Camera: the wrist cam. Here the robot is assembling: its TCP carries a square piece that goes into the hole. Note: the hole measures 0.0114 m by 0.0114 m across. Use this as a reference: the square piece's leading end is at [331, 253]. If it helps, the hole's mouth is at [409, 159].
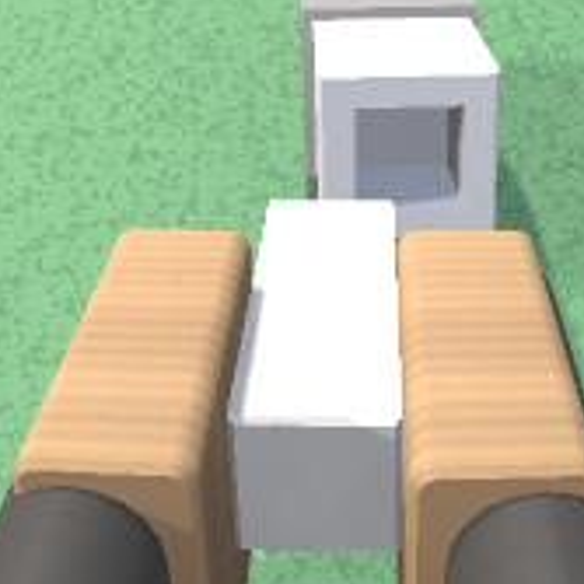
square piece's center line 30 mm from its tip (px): [319, 434]
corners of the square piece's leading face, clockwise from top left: [275, 202], [387, 202], [386, 302], [278, 302]
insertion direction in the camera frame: [-0.06, -0.29, 0.95]
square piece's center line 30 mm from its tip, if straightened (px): [346, 434]
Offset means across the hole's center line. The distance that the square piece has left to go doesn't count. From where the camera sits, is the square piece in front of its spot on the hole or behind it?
behind
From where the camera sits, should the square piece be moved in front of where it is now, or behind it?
in front
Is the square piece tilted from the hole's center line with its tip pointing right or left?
right
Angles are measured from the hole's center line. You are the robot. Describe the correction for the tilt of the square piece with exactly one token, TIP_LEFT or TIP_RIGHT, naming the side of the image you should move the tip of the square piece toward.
TIP_LEFT
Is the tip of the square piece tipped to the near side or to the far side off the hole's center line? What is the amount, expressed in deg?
far side, 1°
